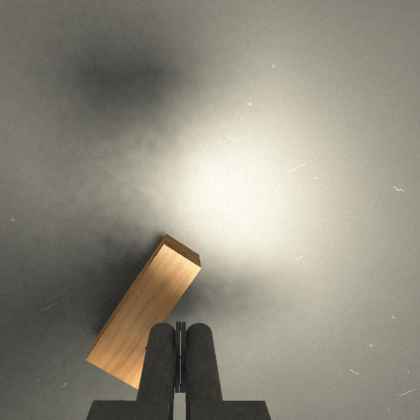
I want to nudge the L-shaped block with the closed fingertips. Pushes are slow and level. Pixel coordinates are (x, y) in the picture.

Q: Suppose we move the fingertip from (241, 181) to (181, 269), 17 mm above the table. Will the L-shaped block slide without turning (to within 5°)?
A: Yes
